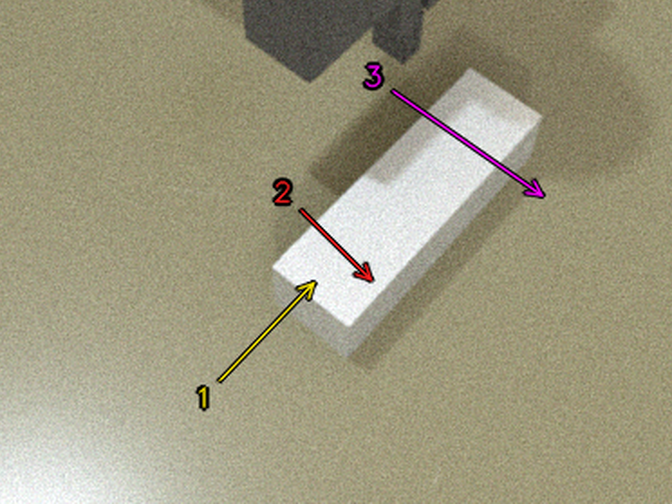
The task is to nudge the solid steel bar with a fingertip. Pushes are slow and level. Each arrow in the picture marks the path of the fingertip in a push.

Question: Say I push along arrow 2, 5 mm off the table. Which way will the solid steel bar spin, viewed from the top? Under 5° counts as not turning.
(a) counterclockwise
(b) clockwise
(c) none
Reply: a
